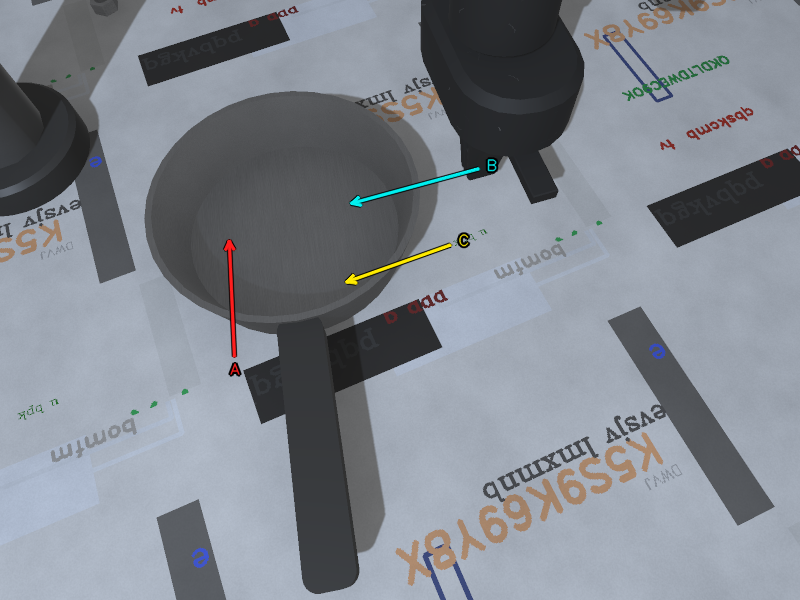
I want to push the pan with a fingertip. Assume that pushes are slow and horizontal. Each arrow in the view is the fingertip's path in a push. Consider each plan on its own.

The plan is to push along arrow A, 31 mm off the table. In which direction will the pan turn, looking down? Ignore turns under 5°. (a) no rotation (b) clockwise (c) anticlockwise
b

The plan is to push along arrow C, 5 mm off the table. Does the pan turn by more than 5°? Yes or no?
Yes
